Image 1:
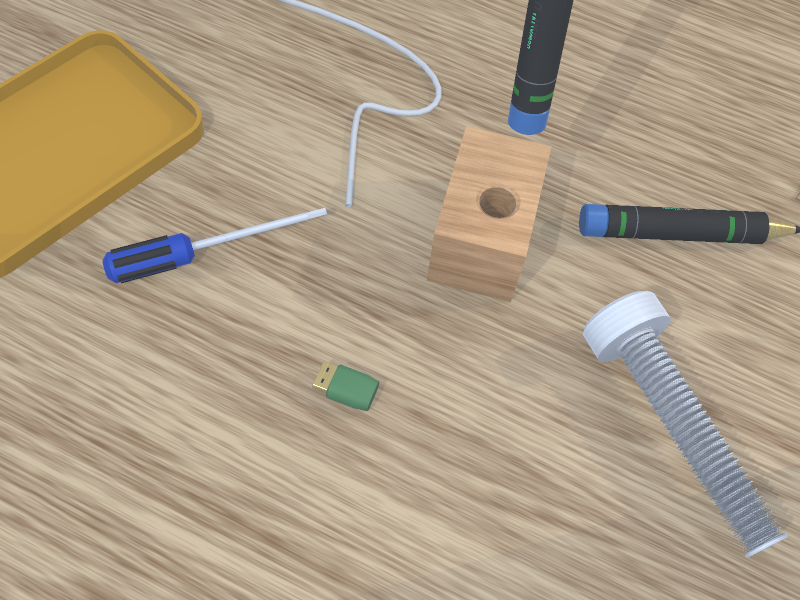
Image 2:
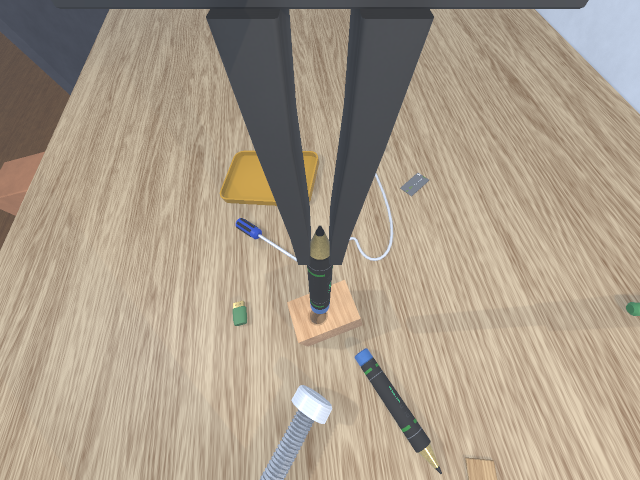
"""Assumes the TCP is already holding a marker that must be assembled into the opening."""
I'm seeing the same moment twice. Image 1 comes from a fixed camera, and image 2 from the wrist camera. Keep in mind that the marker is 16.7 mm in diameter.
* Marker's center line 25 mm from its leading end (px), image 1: (536, 74)
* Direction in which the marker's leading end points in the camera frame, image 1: [-0.05, 0.66, 0.75]
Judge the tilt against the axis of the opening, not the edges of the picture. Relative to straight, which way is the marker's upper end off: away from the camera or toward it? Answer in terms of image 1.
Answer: Its upper end is off away from the camera.
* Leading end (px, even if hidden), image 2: (320, 305)
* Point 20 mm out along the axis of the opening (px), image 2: (313, 311)
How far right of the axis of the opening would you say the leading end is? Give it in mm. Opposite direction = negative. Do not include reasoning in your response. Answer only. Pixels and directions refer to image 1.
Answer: 3.5
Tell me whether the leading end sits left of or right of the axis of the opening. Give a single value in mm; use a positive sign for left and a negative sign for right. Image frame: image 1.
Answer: -3.5
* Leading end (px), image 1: (526, 124)
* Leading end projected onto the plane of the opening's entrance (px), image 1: (509, 185)
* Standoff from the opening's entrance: 44.5 mm
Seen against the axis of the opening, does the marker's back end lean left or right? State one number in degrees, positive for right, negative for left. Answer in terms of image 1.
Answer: -3
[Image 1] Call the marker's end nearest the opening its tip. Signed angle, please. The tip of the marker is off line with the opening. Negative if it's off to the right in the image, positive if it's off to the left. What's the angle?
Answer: -3°
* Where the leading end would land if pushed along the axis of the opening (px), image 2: (328, 314)
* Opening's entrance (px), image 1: (498, 200)
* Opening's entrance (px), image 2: (317, 315)
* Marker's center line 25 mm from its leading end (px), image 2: (320, 294)
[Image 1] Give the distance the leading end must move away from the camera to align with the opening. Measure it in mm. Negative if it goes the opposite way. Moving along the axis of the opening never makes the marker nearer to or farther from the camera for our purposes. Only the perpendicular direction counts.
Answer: -9.9
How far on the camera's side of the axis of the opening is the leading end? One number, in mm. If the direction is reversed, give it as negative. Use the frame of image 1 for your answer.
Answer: -9.9
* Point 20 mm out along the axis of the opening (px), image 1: (505, 174)
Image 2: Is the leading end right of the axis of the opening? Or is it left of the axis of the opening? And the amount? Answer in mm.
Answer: 10.5 mm right
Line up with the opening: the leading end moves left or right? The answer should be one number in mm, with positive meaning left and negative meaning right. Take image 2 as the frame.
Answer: 10.5
